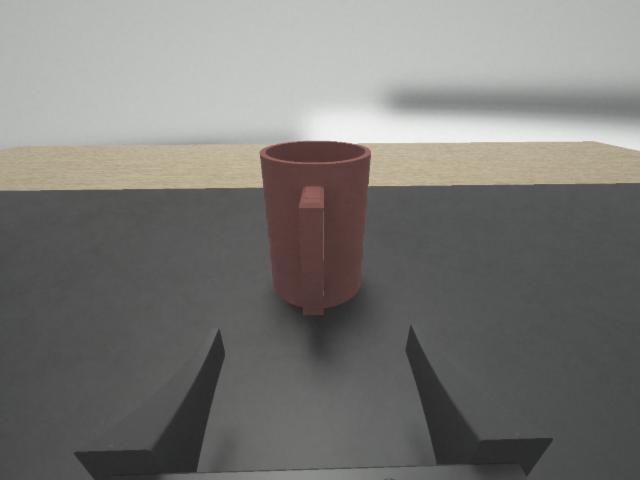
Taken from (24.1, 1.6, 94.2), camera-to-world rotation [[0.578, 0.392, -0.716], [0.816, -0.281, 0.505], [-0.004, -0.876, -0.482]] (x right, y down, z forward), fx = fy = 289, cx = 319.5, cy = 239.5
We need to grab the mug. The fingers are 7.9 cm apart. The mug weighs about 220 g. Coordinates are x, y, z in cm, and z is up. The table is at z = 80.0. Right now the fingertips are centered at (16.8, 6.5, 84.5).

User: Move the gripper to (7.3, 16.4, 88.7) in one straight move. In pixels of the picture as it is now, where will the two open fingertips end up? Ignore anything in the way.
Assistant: (299, 163) and (402, 162)

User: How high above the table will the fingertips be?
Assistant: 8.7 cm

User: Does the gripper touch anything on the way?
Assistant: Yes.

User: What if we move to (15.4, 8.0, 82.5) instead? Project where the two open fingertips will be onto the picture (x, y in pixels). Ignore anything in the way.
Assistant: (248, 339) and (400, 336)

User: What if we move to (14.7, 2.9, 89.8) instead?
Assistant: (64, 234) and (308, 230)
